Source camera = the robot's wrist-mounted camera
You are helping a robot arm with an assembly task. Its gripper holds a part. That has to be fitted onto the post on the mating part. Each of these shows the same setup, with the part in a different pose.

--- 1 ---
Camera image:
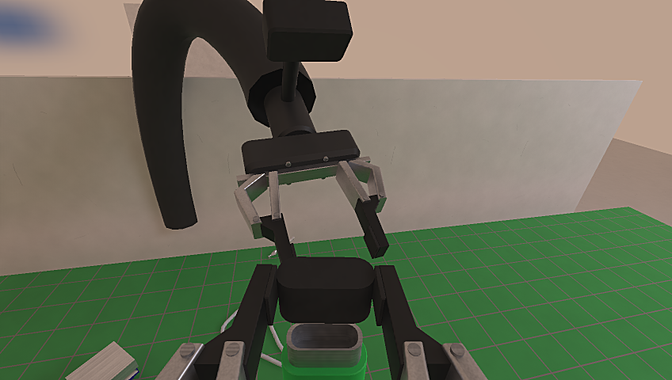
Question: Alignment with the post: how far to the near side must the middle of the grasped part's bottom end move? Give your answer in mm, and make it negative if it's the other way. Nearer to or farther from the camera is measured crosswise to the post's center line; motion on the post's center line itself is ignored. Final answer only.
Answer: 0.0

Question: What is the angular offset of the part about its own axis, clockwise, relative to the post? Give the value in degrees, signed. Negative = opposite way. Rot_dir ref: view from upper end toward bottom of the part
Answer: 0

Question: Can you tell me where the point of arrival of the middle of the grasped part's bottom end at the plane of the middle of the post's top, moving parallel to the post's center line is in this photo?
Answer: [324, 335]

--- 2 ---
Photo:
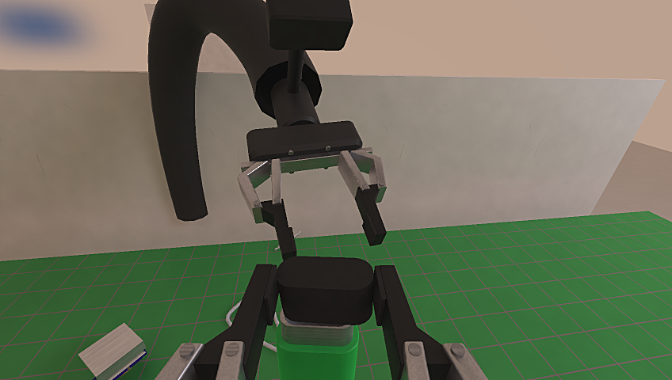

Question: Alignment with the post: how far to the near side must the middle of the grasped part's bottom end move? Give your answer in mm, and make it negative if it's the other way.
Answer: -8.9

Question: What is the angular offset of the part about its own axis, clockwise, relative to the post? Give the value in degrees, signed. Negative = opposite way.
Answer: 4

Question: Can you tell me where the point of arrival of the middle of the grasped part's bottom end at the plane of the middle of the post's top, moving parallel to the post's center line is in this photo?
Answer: [326, 328]

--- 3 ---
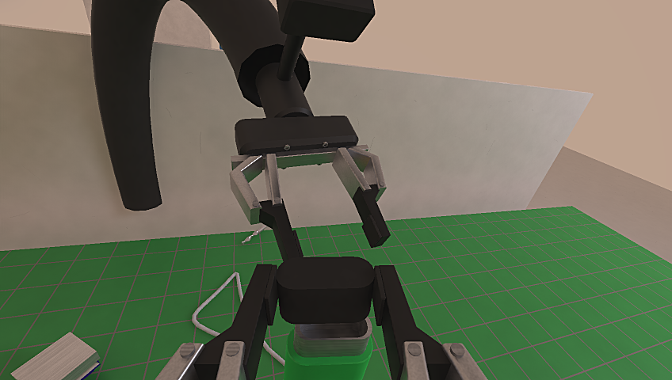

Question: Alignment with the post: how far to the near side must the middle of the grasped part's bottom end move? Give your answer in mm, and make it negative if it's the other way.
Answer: -1.5

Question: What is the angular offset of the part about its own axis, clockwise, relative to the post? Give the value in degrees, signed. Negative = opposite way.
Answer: 3

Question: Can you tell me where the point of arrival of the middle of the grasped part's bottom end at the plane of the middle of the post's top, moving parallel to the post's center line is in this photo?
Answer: [321, 324]

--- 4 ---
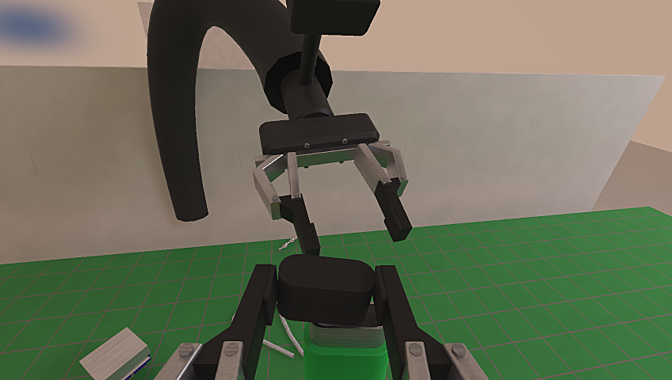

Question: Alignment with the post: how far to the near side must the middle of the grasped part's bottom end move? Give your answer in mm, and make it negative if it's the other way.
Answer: -1.8

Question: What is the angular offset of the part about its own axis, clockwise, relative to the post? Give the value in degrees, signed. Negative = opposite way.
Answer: -1

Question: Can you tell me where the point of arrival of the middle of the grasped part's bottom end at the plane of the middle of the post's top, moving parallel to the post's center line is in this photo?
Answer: [322, 315]

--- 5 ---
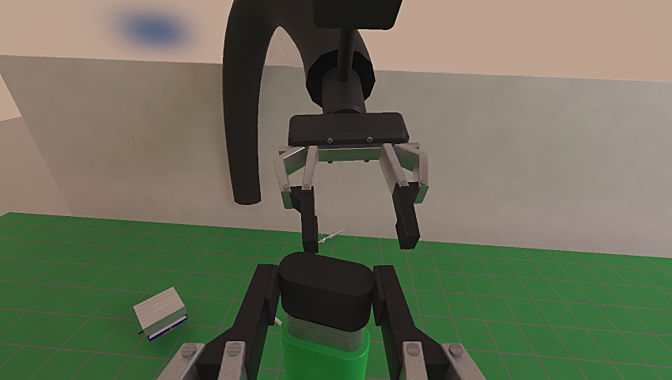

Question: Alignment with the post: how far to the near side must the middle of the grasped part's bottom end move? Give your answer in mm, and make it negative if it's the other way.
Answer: -0.4

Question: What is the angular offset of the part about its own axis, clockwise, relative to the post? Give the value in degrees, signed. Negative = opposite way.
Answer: 0

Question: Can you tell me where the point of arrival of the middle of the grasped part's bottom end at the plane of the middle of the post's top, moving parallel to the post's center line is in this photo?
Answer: [325, 311]

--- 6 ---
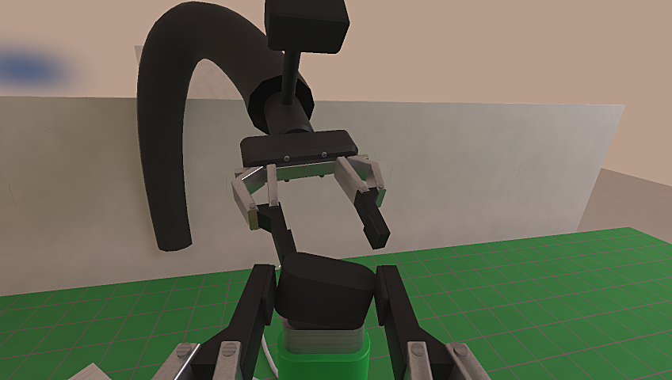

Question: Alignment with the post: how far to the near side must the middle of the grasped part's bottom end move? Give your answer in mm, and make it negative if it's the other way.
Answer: -0.6

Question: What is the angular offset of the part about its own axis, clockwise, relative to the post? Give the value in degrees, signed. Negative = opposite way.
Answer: 0

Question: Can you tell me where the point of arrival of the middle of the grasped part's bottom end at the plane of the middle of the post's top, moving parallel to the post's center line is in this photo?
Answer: [319, 317]

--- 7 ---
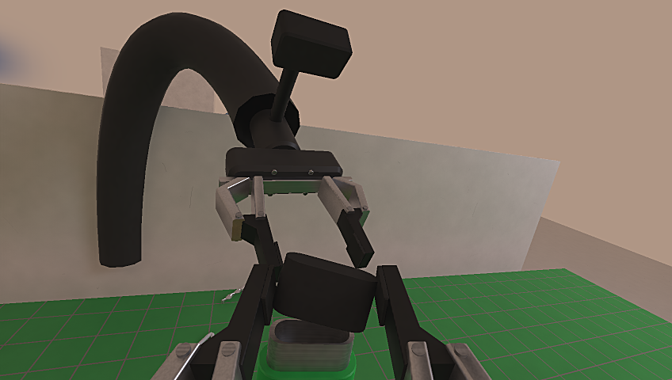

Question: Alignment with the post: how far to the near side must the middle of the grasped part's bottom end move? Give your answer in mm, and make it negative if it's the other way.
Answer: -1.7

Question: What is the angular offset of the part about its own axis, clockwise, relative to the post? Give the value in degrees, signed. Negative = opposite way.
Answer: 6

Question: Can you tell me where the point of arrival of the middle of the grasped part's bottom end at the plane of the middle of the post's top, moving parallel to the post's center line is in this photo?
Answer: [315, 334]

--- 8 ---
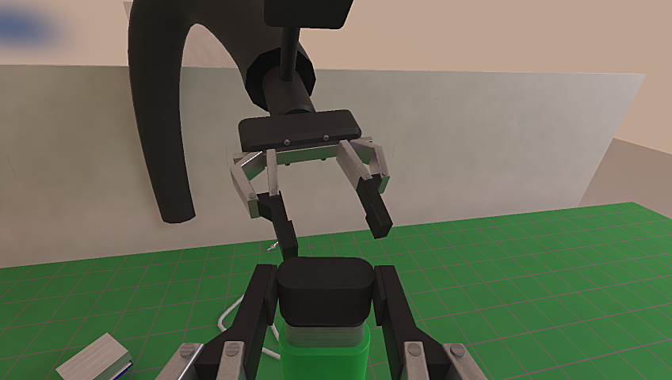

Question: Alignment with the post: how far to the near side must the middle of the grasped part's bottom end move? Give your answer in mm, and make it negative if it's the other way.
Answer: 0.8

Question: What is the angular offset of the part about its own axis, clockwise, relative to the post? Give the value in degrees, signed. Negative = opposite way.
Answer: 0

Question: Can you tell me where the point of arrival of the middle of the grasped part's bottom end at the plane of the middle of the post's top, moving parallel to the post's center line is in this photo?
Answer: [325, 311]
